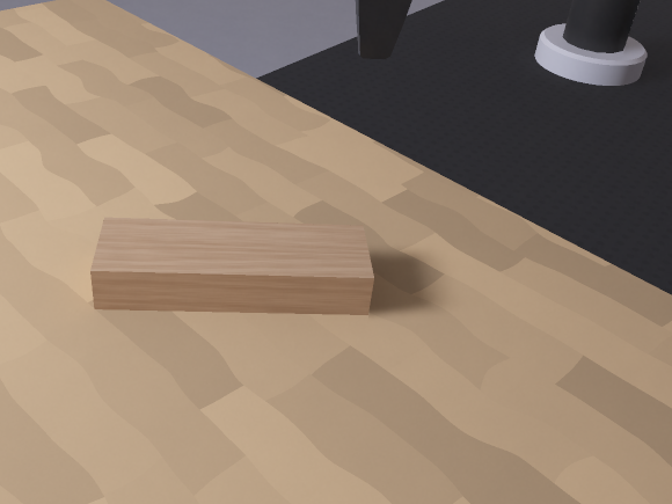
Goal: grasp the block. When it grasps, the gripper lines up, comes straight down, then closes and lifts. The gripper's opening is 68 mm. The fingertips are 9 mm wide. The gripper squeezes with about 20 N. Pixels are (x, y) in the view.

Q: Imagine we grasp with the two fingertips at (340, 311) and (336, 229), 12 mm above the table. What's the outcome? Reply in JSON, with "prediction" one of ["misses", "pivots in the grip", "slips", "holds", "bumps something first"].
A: {"prediction": "holds"}
